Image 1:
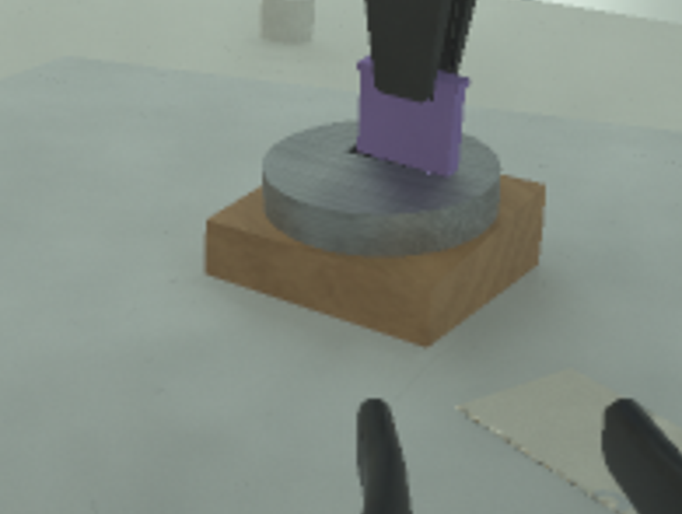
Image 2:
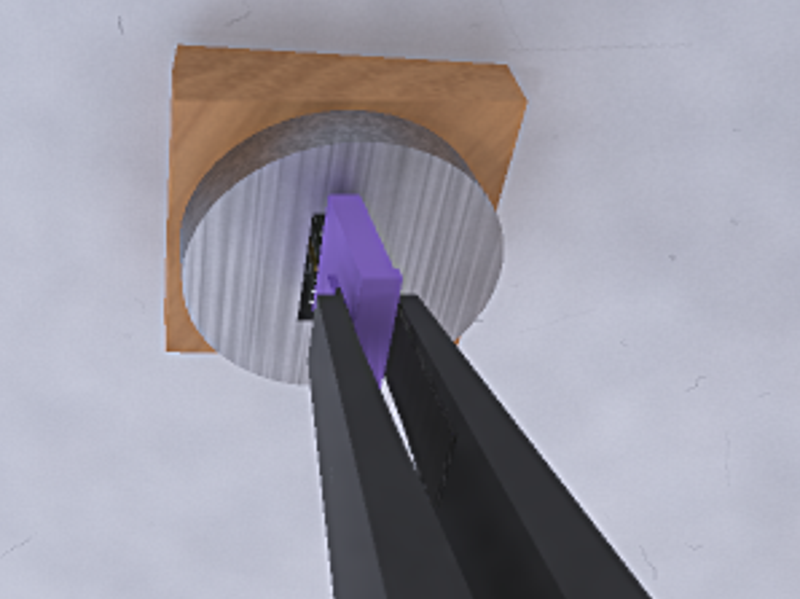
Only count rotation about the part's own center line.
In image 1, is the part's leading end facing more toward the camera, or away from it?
Away

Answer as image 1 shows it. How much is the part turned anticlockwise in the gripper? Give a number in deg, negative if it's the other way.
0
